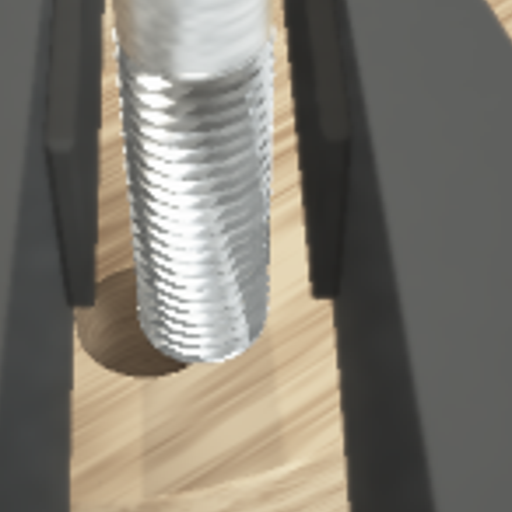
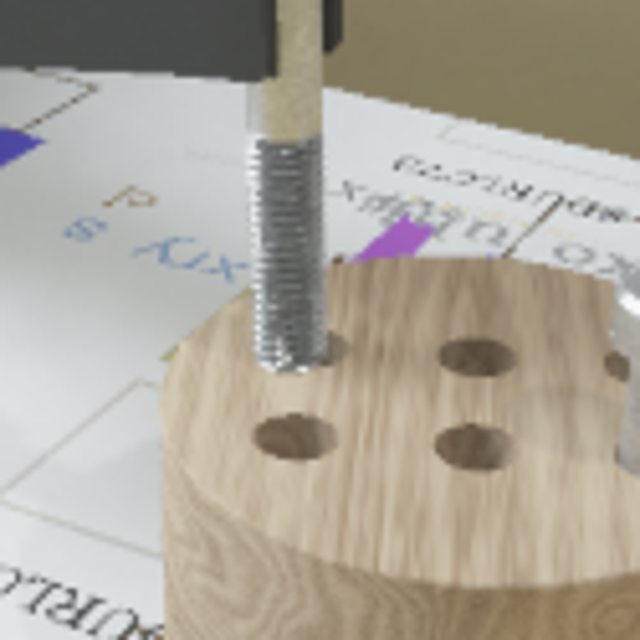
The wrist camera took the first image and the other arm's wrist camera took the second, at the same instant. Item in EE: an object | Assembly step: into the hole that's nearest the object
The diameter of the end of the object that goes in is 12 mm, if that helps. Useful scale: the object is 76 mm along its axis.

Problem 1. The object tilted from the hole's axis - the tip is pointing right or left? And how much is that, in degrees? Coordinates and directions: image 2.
2 degrees right

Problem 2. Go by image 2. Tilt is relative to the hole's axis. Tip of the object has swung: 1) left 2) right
2

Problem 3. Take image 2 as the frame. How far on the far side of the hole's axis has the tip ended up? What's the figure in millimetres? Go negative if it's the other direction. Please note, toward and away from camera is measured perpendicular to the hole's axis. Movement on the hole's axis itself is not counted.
-4

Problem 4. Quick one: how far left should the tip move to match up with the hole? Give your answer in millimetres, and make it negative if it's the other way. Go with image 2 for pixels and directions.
-3

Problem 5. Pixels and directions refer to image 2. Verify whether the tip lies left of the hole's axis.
Yes

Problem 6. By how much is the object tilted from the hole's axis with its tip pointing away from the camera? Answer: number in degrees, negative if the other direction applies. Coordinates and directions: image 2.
0
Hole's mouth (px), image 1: [148, 319]
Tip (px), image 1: [203, 314]
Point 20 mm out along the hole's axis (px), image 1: [133, 185]
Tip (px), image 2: [290, 357]
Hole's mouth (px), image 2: [310, 347]
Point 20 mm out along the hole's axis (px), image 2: [313, 236]
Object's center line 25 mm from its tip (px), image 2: [287, 215]
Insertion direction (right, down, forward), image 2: [-0.05, 0.86, 0.50]
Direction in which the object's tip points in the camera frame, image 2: [-0.01, 0.86, 0.50]
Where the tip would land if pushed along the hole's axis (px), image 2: [290, 359]
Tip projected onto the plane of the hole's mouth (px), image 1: [203, 317]
